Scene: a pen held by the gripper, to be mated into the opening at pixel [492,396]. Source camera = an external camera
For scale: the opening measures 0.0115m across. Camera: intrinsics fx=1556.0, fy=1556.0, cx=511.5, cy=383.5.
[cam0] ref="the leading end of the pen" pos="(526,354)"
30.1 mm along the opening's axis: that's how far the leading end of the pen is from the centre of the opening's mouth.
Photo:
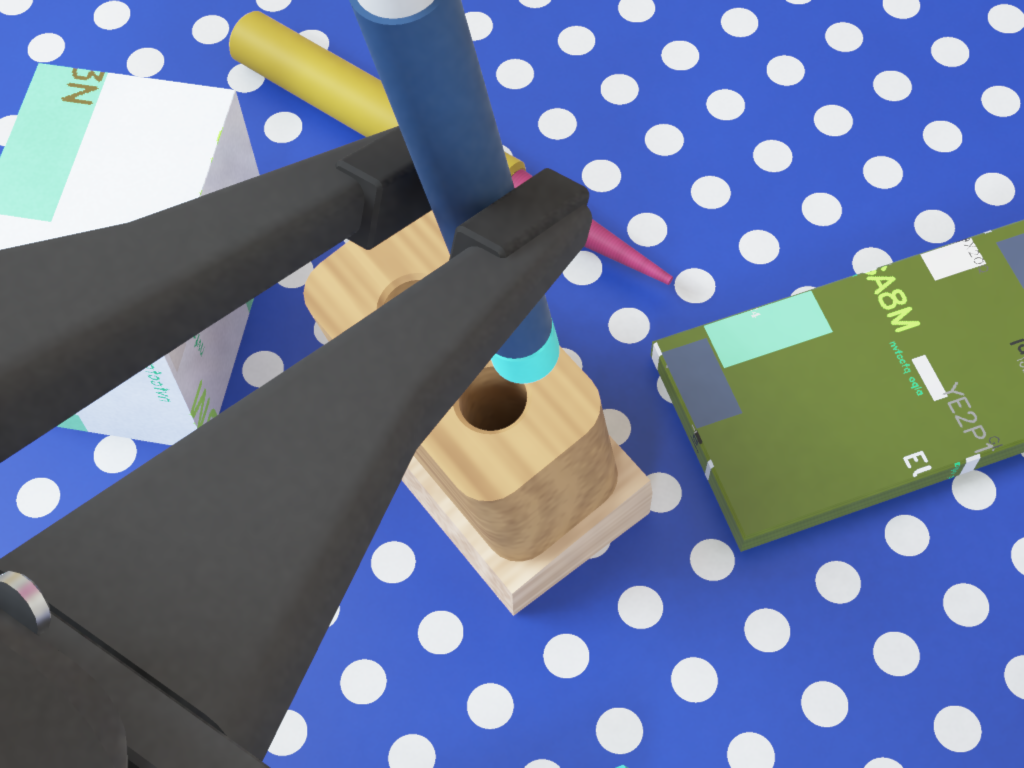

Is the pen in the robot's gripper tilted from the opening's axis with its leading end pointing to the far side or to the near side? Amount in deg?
0 degrees
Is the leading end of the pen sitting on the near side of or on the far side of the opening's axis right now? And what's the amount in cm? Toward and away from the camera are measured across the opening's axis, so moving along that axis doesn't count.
Near side, 0.86 cm
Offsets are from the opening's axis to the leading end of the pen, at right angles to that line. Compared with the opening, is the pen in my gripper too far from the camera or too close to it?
It's too close to the camera.
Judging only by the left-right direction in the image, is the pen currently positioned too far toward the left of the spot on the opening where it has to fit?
No
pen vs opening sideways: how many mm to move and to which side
7.3 mm, left
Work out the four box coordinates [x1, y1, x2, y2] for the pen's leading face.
[498, 328, 553, 379]
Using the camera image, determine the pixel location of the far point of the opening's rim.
(480,366)
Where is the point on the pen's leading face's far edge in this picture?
(517,330)
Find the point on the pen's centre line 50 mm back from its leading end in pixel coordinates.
(469,186)
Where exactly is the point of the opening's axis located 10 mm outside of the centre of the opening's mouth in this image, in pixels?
(482,373)
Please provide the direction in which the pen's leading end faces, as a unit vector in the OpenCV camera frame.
[0.14, 0.37, 0.92]
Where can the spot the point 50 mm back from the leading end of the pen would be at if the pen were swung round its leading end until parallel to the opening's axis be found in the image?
(469,186)
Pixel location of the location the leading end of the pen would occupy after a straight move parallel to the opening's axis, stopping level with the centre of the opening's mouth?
(550,425)
